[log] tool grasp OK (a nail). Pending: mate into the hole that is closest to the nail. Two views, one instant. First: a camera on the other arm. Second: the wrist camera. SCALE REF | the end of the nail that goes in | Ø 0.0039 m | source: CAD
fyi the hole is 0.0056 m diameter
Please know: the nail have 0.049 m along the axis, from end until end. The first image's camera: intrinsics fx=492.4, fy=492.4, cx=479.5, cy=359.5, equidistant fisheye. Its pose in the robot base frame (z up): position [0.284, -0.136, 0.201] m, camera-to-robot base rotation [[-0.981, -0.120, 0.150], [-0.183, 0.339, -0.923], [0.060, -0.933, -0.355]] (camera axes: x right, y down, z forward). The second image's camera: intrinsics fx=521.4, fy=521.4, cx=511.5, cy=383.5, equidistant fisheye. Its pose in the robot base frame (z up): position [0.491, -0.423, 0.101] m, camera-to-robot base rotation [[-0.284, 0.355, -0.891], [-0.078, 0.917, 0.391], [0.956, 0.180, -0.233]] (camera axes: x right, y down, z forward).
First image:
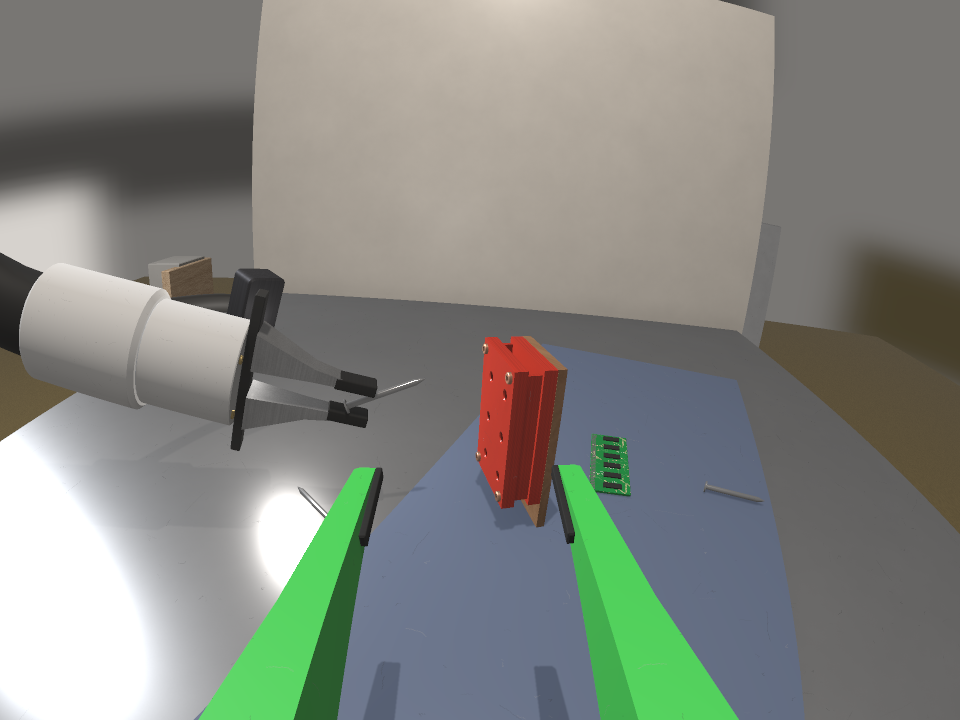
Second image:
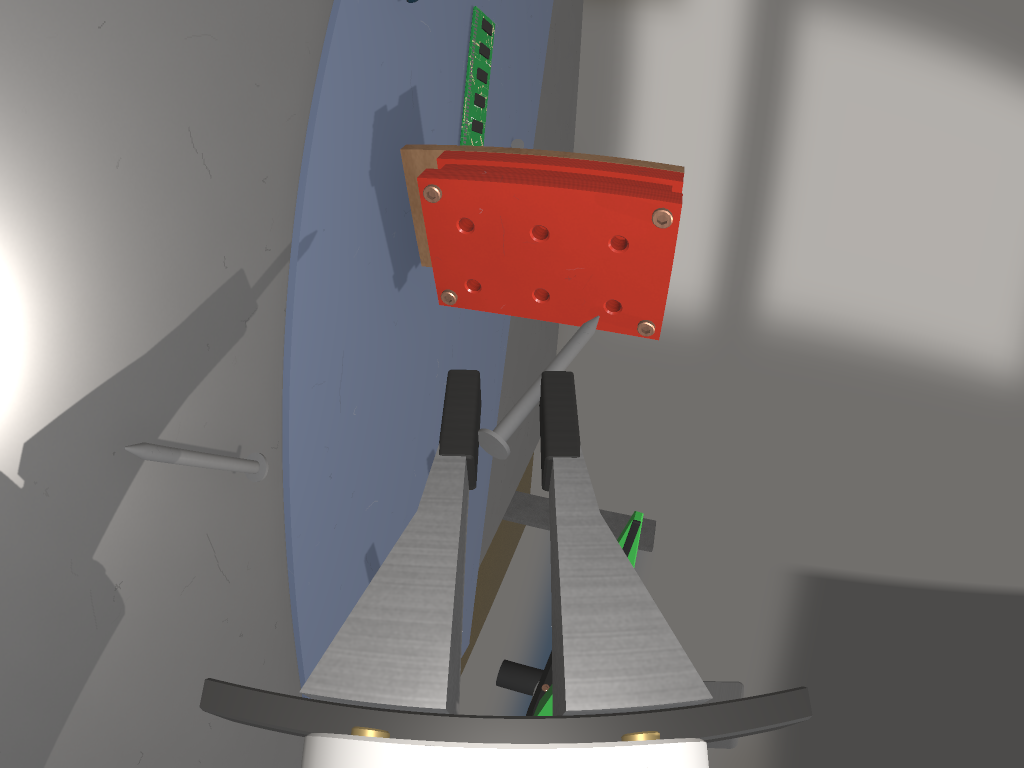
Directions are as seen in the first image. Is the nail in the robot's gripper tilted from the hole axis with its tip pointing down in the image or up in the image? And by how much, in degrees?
Up, 16°

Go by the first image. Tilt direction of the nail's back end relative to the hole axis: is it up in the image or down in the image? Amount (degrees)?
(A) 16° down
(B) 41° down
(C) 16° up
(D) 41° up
A

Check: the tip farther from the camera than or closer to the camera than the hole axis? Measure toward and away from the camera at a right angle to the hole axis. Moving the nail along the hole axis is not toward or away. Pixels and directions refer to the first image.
Farther

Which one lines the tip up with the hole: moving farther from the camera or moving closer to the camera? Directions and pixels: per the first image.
Closer

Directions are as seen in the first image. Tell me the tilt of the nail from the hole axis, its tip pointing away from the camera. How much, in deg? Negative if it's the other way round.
-6

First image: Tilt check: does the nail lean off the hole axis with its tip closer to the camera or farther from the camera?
Closer

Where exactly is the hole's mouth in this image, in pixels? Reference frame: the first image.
x=491, y=376

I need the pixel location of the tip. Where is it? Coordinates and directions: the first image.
x=425, y=378

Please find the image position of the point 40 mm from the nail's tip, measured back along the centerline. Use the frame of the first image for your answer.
x=359, y=401

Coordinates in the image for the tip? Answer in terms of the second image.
x=598, y=316

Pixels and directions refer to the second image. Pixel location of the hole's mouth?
x=618, y=244

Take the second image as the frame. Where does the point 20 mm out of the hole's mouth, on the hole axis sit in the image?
x=609, y=279

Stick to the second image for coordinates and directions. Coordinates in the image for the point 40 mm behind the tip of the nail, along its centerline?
x=514, y=418

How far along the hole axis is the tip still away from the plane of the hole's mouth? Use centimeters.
4.0 cm

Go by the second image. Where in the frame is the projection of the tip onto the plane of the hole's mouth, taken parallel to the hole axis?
x=618, y=240

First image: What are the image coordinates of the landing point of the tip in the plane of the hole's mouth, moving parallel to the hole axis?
x=490, y=375

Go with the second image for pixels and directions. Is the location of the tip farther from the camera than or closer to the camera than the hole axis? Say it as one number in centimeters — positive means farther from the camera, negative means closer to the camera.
-0.1

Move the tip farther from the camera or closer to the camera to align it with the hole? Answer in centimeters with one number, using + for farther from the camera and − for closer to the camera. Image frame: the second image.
0.1
